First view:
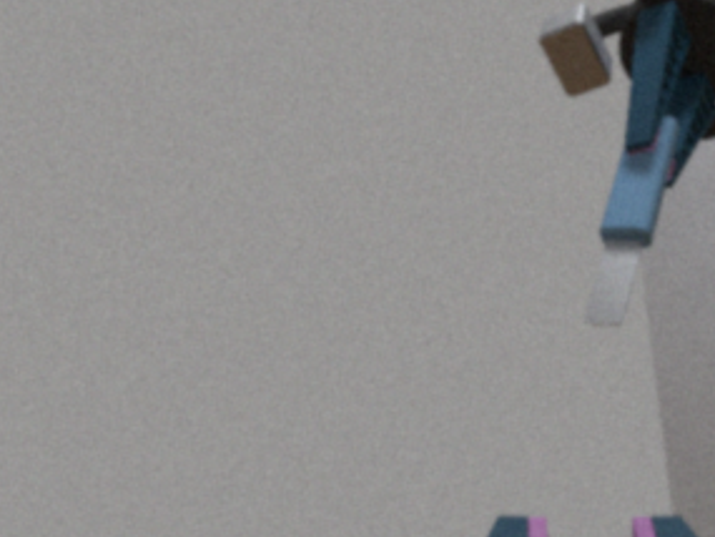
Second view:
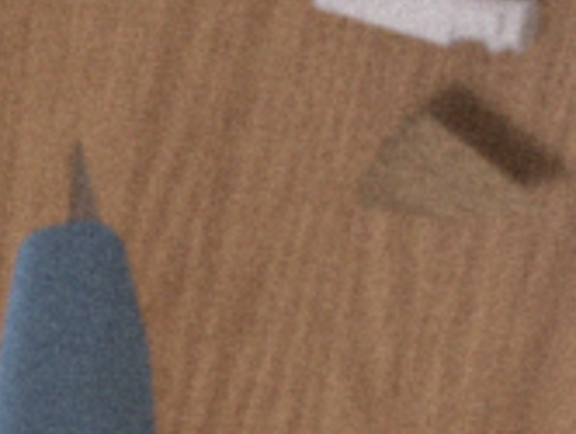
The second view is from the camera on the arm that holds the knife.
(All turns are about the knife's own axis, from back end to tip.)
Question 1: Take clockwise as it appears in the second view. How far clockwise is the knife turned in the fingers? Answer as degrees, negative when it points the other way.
-14
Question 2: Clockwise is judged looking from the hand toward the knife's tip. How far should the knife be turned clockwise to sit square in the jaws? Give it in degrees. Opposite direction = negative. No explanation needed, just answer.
14
